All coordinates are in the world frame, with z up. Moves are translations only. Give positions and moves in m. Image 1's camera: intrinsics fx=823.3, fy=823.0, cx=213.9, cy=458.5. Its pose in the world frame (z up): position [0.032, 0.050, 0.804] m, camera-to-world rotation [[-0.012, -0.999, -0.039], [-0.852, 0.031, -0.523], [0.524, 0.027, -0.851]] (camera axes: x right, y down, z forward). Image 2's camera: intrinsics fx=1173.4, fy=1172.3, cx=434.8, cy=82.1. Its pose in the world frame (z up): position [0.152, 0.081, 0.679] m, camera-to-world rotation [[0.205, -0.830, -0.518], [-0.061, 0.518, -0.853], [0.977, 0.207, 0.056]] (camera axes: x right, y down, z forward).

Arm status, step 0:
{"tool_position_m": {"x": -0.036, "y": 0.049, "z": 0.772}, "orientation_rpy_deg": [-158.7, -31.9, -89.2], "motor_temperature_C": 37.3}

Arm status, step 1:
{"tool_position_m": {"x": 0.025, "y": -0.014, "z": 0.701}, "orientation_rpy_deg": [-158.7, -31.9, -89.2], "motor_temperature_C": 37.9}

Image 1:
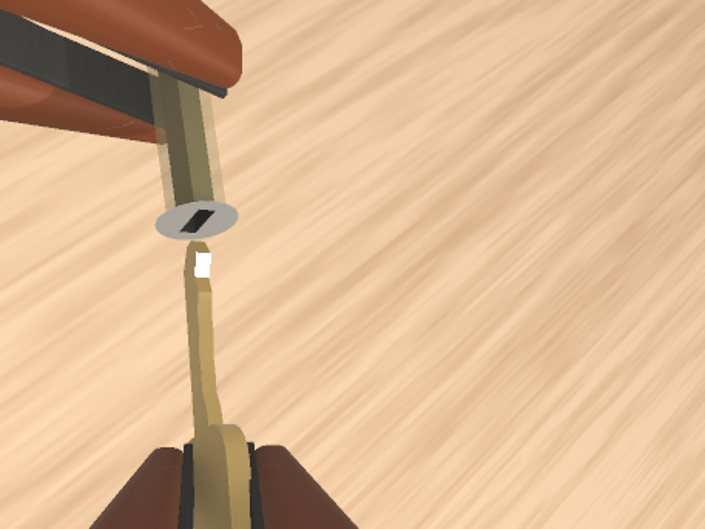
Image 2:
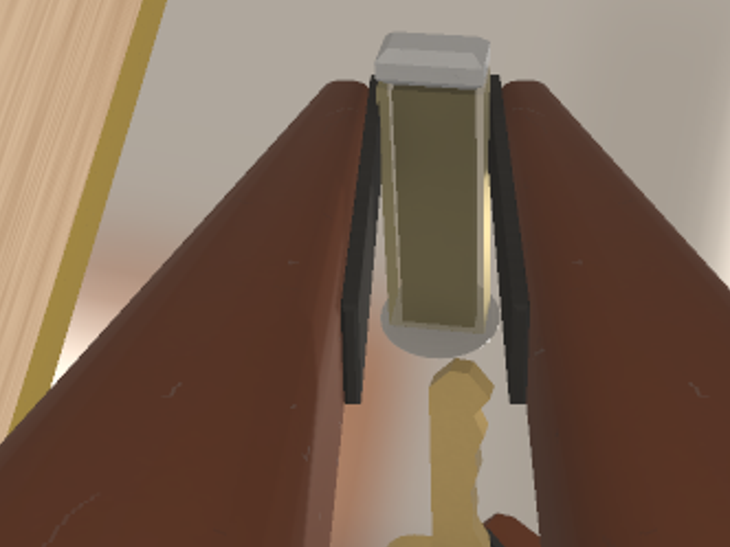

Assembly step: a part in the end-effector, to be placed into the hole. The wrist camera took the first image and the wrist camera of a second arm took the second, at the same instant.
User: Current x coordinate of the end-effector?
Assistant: 0.025 m
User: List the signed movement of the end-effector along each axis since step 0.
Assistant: {"x": 0.061, "y": -0.063, "z": -0.071}
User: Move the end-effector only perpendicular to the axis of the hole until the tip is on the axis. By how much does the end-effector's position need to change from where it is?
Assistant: {"x": -0.001, "y": -0.002, "z": -0.002}
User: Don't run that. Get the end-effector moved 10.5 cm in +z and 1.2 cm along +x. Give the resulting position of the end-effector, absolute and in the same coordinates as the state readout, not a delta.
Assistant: {"x": 0.037, "y": -0.014, "z": 0.806}
